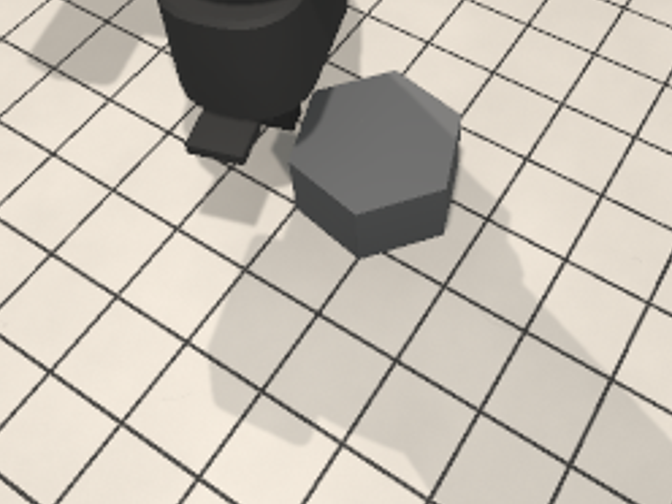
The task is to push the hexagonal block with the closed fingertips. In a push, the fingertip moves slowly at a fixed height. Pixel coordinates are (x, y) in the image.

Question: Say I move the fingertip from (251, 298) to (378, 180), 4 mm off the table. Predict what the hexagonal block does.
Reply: It slides along with almost no turn.
